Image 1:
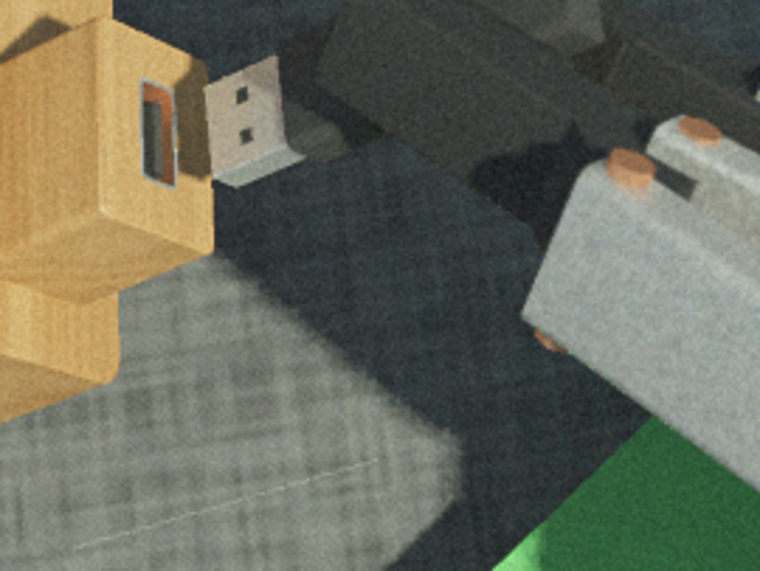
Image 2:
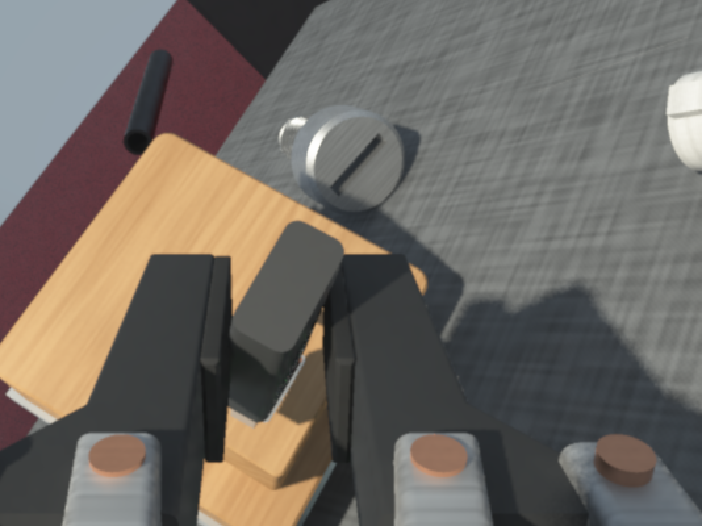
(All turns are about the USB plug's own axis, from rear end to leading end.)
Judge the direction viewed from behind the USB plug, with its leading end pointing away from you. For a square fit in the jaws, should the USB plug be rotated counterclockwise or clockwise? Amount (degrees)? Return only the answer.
29° counterclockwise
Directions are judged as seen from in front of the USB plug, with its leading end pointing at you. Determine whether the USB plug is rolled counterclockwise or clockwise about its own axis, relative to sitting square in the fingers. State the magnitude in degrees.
29° counterclockwise
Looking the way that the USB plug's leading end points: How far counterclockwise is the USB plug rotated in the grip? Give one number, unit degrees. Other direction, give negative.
-29
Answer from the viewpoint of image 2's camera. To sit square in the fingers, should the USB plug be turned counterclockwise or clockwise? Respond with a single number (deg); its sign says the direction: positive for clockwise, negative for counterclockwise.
-29
